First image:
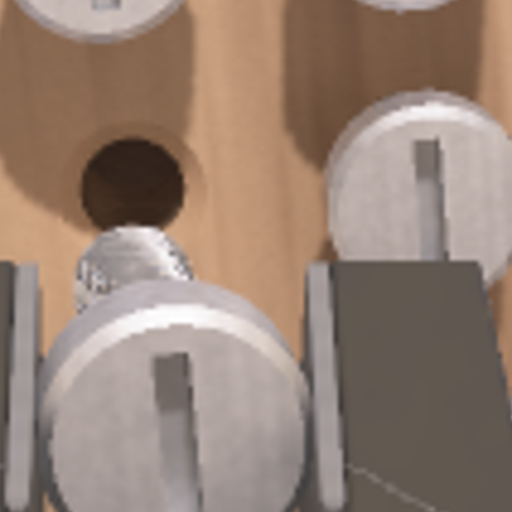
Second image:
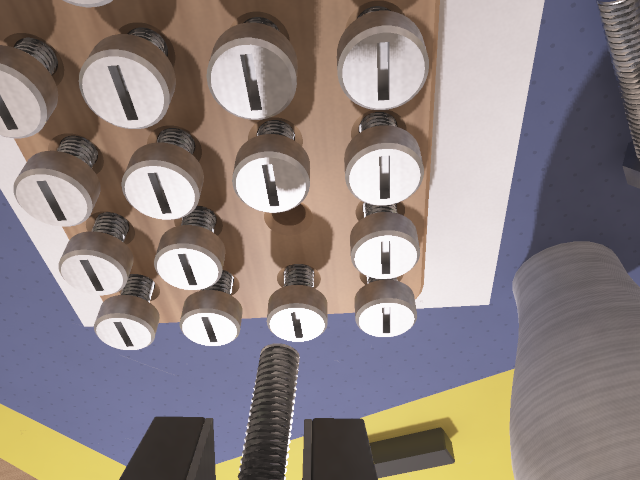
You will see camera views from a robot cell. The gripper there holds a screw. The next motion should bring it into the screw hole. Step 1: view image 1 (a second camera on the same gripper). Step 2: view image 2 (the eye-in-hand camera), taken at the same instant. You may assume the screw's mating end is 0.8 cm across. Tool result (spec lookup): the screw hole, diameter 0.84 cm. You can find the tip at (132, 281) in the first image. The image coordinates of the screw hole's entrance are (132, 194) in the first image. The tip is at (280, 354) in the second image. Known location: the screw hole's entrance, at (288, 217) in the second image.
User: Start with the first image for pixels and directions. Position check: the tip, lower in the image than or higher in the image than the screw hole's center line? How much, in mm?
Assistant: 2 mm higher
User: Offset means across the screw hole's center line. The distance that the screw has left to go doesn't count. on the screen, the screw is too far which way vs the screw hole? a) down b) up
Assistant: b
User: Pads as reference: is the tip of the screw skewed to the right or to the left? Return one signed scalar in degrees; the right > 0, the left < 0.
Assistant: -4
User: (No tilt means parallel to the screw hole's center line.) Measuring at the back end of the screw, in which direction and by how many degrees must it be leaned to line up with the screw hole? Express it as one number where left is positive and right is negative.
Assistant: +4°
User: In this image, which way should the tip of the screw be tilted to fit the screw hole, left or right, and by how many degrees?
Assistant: Right, 4 degrees
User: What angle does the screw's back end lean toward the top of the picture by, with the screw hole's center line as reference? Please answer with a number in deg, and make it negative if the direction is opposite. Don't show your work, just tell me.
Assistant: 0
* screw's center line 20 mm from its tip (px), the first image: (155, 365)
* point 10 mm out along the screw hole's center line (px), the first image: (132, 223)
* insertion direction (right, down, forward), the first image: [0.00, -0.31, 0.95]
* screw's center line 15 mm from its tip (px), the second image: (269, 425)
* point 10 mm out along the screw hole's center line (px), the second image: (286, 246)
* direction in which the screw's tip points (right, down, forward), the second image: [0.08, -0.68, 0.73]
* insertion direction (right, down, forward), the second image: [0.00, -0.69, 0.73]
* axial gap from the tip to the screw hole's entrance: 38 mm
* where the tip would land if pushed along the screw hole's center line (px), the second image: (288, 225)
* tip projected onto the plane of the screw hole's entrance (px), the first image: (134, 164)
